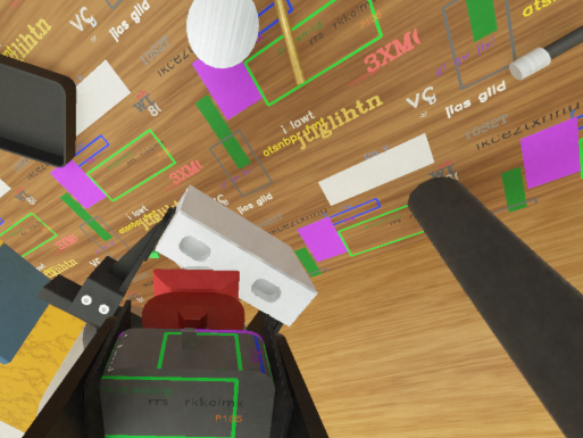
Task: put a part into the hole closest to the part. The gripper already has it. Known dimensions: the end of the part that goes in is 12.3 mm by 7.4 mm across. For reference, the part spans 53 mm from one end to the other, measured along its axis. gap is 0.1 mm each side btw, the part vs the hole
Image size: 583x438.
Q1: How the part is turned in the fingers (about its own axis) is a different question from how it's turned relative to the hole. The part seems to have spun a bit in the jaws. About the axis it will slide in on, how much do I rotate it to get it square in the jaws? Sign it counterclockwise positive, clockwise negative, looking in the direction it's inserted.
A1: -4°
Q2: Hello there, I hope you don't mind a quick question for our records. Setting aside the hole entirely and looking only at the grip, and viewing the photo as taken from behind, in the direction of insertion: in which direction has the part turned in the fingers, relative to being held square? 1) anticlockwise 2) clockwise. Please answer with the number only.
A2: 1
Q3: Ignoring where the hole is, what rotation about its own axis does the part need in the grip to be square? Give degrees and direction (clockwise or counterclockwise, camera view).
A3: 4° clockwise
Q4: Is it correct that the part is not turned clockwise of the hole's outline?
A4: Yes
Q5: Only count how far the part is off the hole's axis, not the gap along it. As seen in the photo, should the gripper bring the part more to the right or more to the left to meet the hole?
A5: It should bring it more to the left.
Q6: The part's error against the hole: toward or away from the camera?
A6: Away
